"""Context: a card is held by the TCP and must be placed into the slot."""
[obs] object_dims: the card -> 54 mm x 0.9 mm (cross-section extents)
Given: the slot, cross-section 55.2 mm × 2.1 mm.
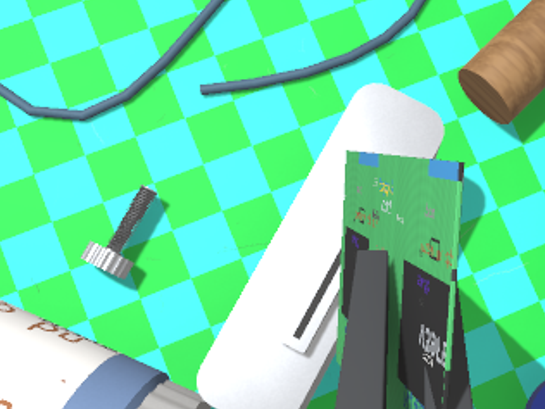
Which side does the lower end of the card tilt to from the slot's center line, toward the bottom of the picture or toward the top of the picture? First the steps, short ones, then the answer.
Lower end at (342, 257)
50 mm back along its center line: (391, 295)
If it were straight, that would be at (337, 217)
The difference has a component of 74.2 px toward the bottom of the picture
At about 5.12 px/mm, that's 74.2 / 5.12 = 14.5 mm
Its rear end leans asin(14.5 / 50) = 17° that way, so its lower end points toward the top of the picture
Final answer: Up
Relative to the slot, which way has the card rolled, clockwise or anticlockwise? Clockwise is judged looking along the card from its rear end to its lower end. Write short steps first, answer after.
Across its lower end, its midline runs from (337, 354) to (347, 156)
Matched to the slot, that would run from (293, 345) to (391, 169)
So it's rolled about 27° anticlockwise
Final answer: Anticlockwise
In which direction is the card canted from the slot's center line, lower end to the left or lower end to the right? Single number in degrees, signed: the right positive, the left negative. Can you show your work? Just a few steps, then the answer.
Lower end at (342, 257)
50 mm back along its center line: (391, 295)
If it were straight, that would be at (337, 217)
The difference has a component of 55.1 px to the right
At about 5.19 px/mm, that's 55.1 / 5.19 = 10.6 mm
Its rear end leans asin(10.6 / 50) = 12° that way, so its lower end points to the left
Final answer: -12
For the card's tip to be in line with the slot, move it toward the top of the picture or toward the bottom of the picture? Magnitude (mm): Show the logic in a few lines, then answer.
Lower end at (342, 257), slot at (345, 246)
Gap along the axis ≈ 10.9 mm
Pushed straight in, it lands at (343, 263)
Its miss has a component of 16.4 px toward the bottom of the picture
Scale that way ≈ 3.67 px/mm
Offset = 16.4 / 3.67 = 4.5 mm
Final answer: Up, 4.5 mm
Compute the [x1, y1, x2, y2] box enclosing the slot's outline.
[293, 158, 396, 338]
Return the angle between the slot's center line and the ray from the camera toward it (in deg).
9 degrees
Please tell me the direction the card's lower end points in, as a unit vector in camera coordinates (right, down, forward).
[-0.29, -0.14, 0.95]
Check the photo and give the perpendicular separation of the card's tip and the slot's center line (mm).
4.5 mm
